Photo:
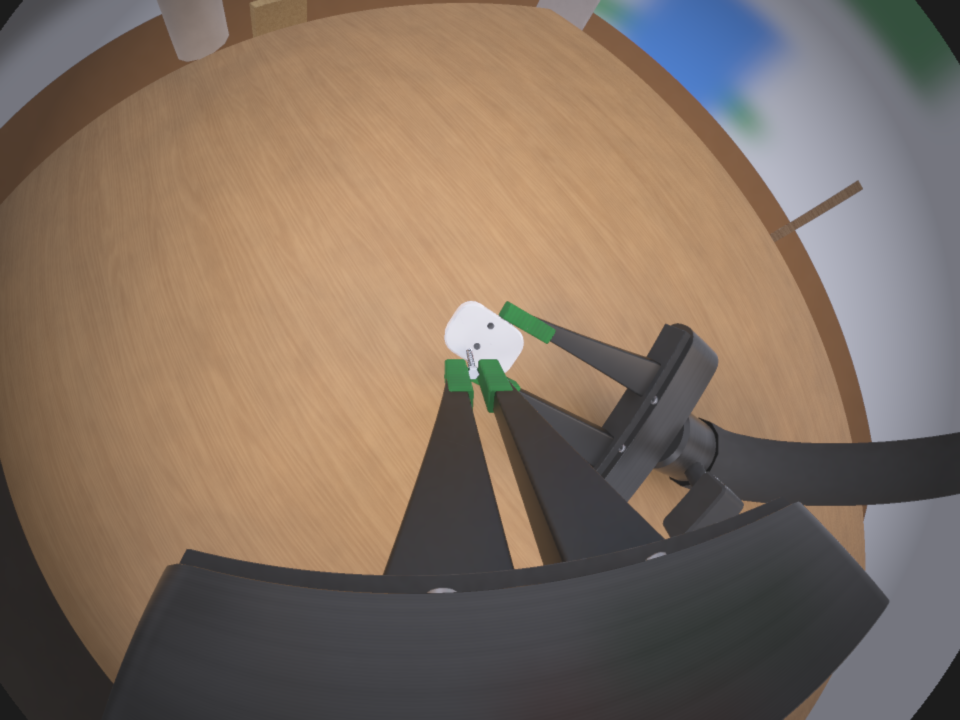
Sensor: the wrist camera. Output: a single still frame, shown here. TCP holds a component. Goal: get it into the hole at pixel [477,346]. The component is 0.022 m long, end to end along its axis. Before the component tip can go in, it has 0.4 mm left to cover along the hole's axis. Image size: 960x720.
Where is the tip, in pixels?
(469,351)
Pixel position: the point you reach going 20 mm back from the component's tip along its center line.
(472,371)
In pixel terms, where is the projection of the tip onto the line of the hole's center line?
(477,346)
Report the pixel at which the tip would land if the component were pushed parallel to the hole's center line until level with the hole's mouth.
(469,350)
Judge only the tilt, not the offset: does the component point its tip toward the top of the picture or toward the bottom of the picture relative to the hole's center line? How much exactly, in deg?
Up, 12°
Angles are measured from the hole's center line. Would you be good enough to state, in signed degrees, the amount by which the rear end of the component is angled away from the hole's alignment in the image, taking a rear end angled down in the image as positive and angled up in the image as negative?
+12°
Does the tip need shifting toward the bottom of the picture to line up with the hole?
No
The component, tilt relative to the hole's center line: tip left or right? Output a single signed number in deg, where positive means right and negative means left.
-2
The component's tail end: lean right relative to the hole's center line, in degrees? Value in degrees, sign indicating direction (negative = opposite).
2
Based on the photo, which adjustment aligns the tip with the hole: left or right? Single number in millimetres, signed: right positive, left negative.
3.5
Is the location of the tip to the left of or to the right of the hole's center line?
Left
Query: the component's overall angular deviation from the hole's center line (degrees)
12°
